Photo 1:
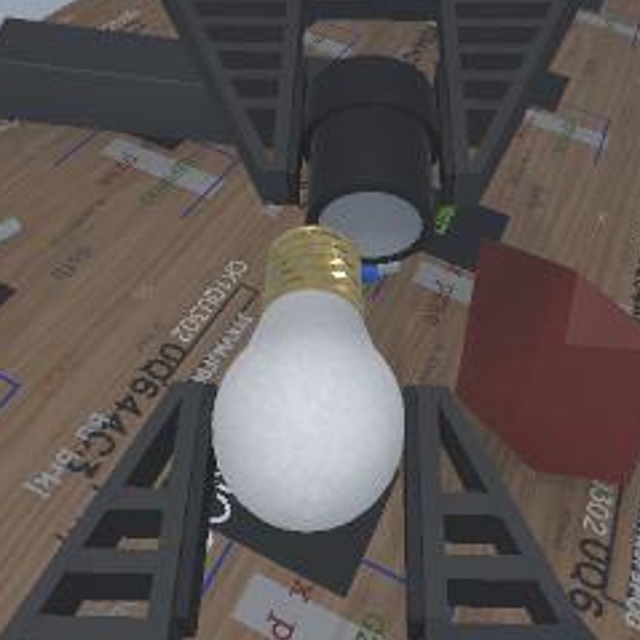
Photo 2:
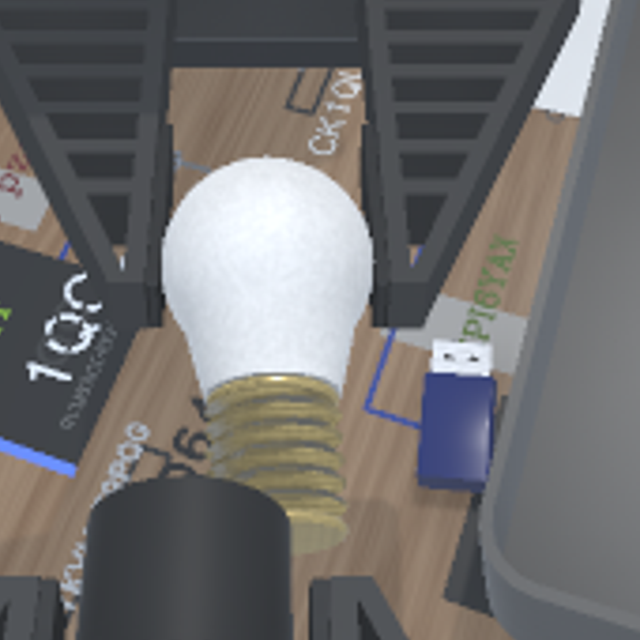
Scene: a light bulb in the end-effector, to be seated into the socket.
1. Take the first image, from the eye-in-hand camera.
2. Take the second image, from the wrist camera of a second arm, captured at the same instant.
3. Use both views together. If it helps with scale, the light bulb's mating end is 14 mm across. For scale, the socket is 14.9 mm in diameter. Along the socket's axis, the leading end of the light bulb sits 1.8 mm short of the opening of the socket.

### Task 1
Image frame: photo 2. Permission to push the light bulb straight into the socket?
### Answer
Not yet. Tilt the light bulb's tail end 2.3 deg to the right and 12.9 deg away from the viewer, pivoting on its leading end. Move the light bulb 8 mm to the left and 5 mm toward the viewer. Then guide it straight in.
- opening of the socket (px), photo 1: [370, 225]
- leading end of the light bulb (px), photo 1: [313, 259]
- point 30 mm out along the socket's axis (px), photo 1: [369, 427]
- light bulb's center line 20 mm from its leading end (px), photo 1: [310, 365]
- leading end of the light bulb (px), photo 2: [278, 539]
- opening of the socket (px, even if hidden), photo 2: [189, 528]
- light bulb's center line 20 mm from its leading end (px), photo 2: [270, 341]
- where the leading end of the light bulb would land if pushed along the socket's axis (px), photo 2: [278, 557]
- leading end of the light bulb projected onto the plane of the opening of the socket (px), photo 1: [314, 248]
